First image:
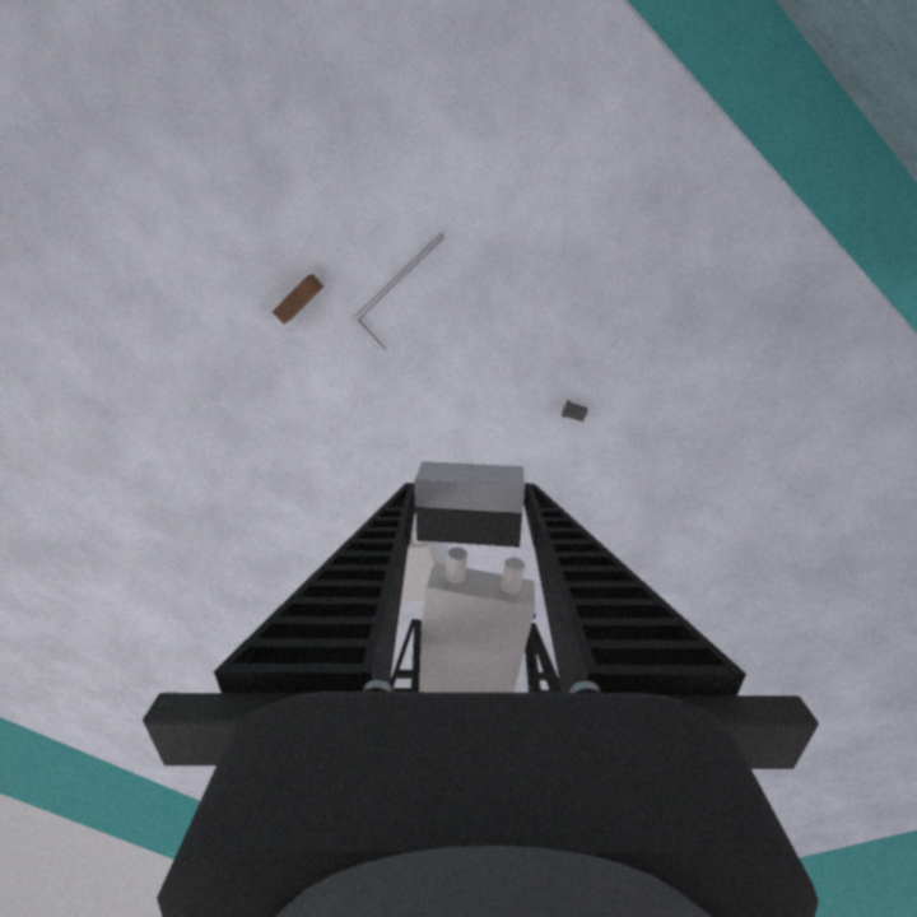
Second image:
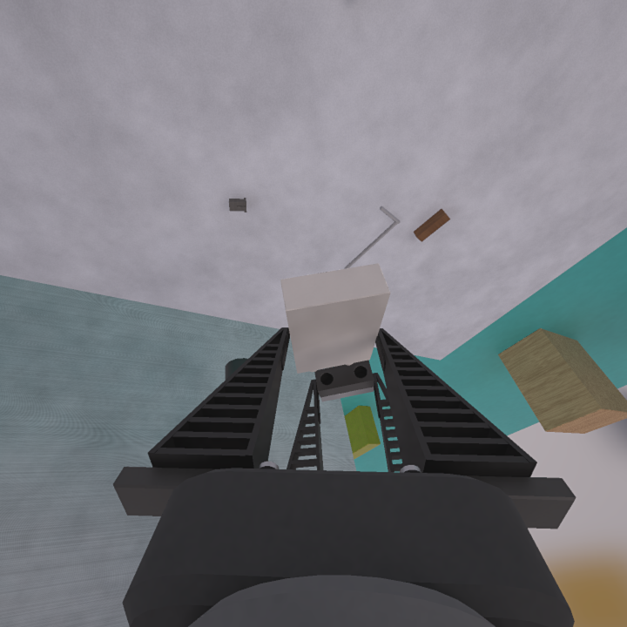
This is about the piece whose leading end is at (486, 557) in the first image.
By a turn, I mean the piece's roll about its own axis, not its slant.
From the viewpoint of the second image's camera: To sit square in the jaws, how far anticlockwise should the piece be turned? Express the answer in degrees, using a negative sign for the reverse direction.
-12.4
